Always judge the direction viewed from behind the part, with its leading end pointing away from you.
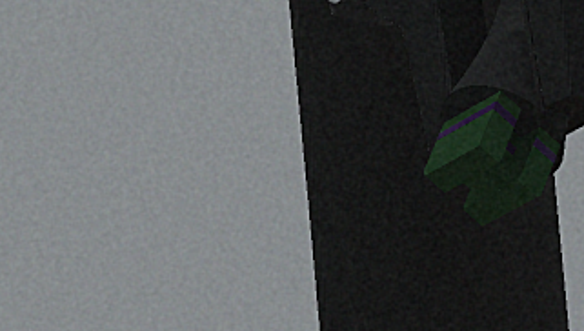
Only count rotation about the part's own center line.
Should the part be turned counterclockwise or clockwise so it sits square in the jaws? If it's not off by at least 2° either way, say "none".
counterclockwise
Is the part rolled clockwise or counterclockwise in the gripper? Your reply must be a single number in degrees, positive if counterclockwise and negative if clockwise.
-5
